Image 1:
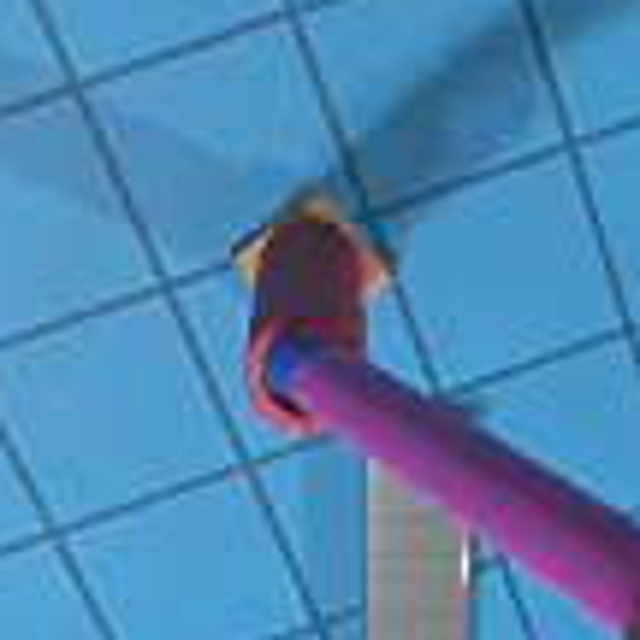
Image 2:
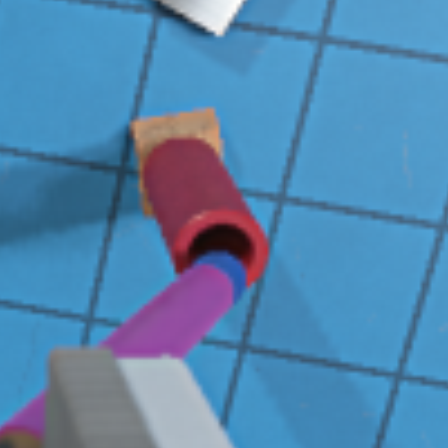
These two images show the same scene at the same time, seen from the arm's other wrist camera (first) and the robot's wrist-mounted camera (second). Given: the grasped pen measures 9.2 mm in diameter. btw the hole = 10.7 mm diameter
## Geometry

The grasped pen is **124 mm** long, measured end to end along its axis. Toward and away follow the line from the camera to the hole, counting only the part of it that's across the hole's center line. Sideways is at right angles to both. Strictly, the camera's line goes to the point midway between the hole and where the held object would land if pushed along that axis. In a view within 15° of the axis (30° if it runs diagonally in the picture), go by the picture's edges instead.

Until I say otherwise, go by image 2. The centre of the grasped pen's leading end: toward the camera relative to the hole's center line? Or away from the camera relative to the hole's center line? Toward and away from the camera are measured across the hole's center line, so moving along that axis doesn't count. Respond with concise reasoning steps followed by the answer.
Image 2: leading end at [219, 278], hole at [220, 254]
Image 1: leading end at [294, 358], hole at [307, 375]
Let g be the gap along the axis, d the offset away from image 2's camera, and s the offset to the right in image 2
s ≈ -1.7 mm
In image 2 it looks 3.6 mm out along the axis: 0.36 g + 0.93 d + 0.01 s = 3.6
In image 1 it looks -2.0 mm out along the axis: 0.32 g - 0.49 d + 0.81 s = -2.0
Solving: g = 2.5 mm, d = 2.9 mm
So: Away

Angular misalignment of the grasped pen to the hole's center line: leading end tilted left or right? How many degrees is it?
Right, 15°

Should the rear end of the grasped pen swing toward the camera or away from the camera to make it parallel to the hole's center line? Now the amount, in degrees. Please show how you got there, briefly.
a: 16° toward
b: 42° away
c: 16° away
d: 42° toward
Leading end at [219, 278]
50 mm back along its center line: [145, 348]
If it were straight, that would be at [277, 405]
The difference has a component of 91.1 px toward the camera
At about 6.76 px/mm, that's 91.1 / 6.76 = 13.5 mm
Its rear end leans asin(13.5 / 50) = 16° that way, so its leading end points away from the camera
So: c

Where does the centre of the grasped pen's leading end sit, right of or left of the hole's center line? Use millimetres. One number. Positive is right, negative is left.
-1.7
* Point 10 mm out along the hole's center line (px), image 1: [306, 402]
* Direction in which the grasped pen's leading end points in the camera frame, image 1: [-0.49, -0.30, 0.82]
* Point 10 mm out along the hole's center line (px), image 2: [229, 274]
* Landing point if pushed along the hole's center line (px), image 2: [217, 273]
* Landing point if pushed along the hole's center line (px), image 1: [294, 353]
